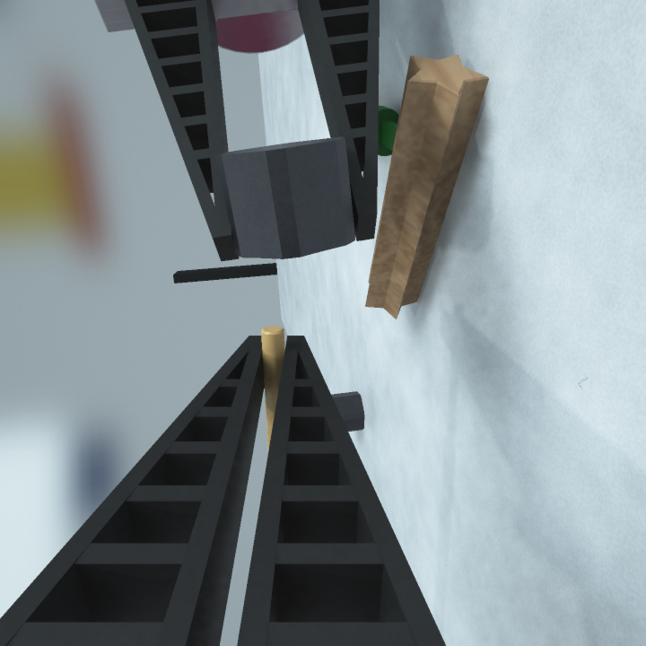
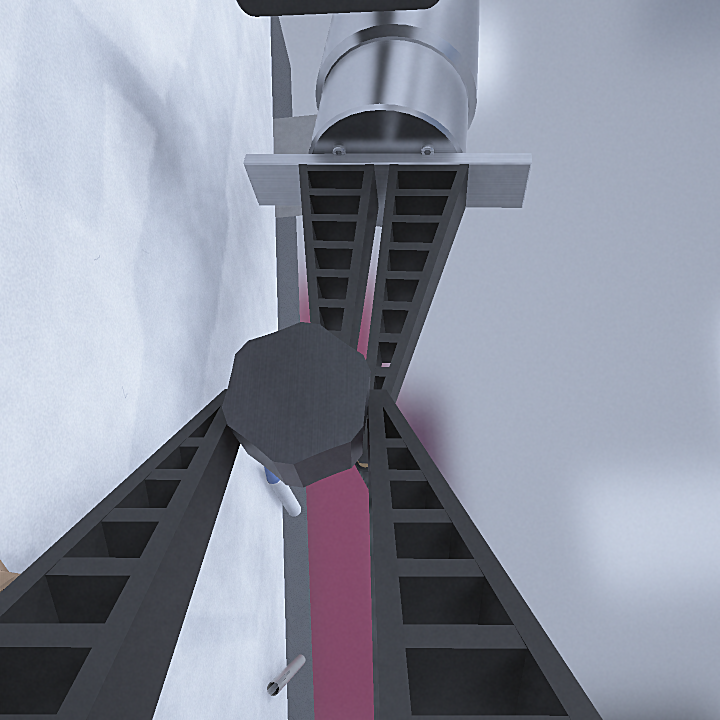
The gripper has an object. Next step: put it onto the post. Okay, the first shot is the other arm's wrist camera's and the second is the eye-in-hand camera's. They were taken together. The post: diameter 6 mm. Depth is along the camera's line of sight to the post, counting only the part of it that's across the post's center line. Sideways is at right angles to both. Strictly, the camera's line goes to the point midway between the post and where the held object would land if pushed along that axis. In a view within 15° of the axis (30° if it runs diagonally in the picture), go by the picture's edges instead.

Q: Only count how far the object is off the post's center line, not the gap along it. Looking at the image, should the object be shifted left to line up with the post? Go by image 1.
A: Yes

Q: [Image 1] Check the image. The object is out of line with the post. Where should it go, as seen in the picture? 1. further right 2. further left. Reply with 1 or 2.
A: 2

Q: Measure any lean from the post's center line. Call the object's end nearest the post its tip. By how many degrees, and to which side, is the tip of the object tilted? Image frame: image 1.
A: 7° to the right

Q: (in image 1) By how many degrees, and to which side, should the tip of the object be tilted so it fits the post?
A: 7° to the left

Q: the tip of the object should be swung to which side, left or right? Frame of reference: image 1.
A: left

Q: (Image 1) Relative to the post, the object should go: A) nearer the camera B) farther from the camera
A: A

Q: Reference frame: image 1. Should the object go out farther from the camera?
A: No

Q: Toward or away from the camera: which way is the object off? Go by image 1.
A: Away from the camera
